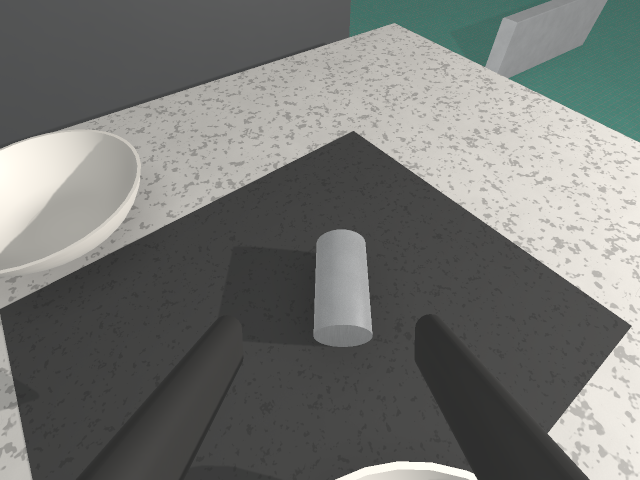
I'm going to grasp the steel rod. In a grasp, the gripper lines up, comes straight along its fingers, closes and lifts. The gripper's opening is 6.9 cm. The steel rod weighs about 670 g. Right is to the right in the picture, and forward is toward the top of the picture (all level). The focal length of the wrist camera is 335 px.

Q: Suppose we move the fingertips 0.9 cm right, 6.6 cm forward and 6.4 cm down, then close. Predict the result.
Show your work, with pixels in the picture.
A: Open fingertips: (288, 281) and (391, 280)
Their height above the table: 3.6 cm
Way in: clear.
The fingers overlap it by 1.5 cm from their tips.
They meet a corner or a slope.
That's too steep for friction to hold.
Answer: It slips out of the fingers as they lift.

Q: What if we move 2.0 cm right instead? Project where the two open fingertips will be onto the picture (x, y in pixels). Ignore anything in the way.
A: (293, 342) and (465, 341)

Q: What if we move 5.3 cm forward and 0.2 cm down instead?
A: (258, 241) and (395, 240)

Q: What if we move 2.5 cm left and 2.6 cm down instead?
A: (201, 363) and (348, 363)

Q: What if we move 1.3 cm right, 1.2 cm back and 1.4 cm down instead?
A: (276, 382) and (443, 382)

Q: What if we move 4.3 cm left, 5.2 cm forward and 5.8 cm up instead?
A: (112, 144) and (301, 141)

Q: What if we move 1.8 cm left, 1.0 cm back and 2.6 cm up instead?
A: (166, 343) and (378, 342)

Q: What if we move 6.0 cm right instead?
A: (391, 341) and (565, 340)

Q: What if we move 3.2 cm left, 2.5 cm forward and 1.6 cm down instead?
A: (191, 304) and (331, 304)
